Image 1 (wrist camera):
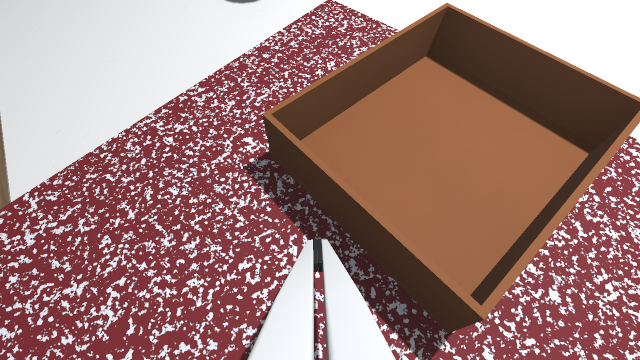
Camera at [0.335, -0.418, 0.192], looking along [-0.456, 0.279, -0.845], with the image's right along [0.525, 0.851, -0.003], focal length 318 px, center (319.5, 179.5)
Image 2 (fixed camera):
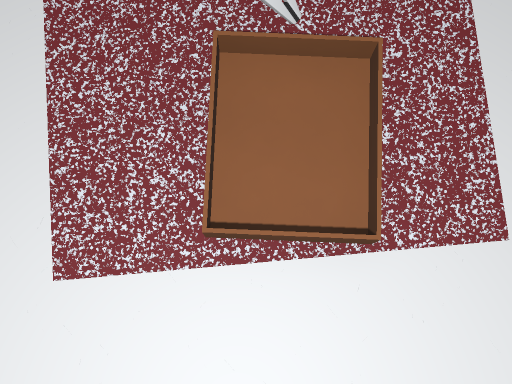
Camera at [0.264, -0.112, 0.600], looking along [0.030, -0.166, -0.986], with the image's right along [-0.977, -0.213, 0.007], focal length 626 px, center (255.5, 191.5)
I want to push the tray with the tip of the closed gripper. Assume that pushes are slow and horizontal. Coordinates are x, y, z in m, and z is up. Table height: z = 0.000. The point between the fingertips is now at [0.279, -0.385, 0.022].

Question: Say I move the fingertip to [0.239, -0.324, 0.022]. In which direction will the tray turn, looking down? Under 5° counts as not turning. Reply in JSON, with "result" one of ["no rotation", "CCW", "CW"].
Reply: {"result": "CW"}

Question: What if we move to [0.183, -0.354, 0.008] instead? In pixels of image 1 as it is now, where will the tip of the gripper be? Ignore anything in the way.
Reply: [287, 127]

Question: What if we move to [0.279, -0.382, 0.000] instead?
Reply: [321, 253]

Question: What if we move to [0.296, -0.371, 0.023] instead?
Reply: [355, 255]

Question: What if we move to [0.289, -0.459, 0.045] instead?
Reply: [179, 331]

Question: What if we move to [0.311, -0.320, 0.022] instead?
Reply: [443, 232]
